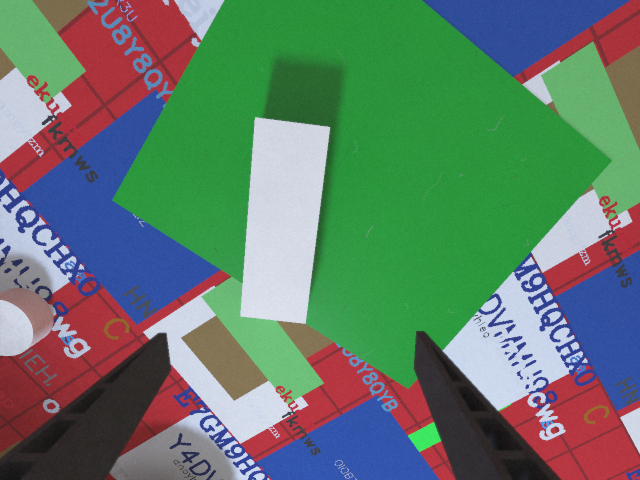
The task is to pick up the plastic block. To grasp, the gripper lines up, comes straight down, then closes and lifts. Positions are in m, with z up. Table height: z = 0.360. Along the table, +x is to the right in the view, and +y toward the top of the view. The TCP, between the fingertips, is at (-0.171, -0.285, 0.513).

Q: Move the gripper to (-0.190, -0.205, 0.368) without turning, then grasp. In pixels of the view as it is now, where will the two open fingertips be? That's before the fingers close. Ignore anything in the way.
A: (215, 122) and (338, 120)

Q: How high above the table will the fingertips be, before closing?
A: 0.008 m

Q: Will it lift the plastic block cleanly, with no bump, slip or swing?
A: Yes

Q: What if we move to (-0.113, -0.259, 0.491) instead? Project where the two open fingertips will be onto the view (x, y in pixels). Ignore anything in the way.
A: (340, 257) and (561, 255)
